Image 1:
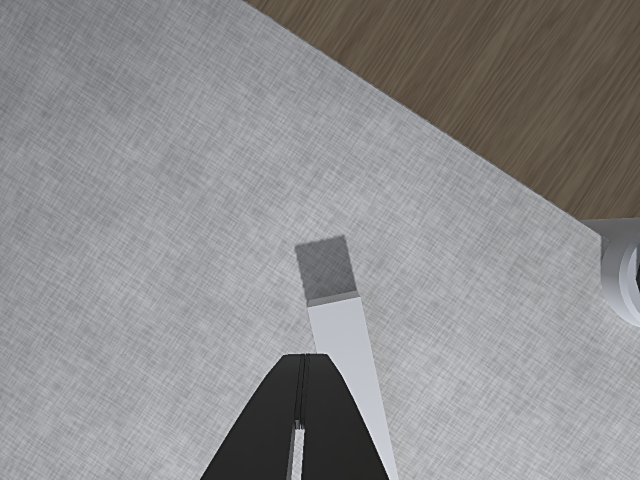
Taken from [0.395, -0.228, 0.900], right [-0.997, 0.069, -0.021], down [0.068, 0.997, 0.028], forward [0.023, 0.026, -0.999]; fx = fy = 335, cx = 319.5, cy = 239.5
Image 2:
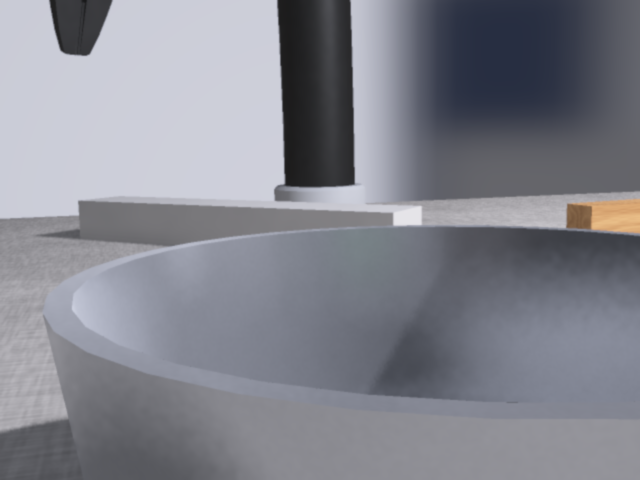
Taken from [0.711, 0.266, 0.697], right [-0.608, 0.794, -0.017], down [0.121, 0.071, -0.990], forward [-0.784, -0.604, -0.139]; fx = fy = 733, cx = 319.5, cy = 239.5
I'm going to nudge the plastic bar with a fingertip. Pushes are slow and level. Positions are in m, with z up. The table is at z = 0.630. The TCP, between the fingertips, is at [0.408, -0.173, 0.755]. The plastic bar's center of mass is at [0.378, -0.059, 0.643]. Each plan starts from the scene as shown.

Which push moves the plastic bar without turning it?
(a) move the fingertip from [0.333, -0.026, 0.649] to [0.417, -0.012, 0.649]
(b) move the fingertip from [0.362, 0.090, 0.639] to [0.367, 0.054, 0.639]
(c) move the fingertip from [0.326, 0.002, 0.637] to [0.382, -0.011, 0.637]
(b)

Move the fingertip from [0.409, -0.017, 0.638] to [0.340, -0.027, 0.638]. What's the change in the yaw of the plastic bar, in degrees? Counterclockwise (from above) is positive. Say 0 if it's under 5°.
30

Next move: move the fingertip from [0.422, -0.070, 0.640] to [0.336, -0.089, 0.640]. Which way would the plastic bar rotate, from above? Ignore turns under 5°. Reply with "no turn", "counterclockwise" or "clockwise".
clockwise

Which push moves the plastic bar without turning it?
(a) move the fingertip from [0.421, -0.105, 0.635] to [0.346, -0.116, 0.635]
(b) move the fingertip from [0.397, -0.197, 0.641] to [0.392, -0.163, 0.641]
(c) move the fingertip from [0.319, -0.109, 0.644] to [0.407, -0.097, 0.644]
(b)

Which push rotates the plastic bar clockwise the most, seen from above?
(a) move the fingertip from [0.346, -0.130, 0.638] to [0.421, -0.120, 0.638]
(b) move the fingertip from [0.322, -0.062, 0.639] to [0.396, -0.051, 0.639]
(b)
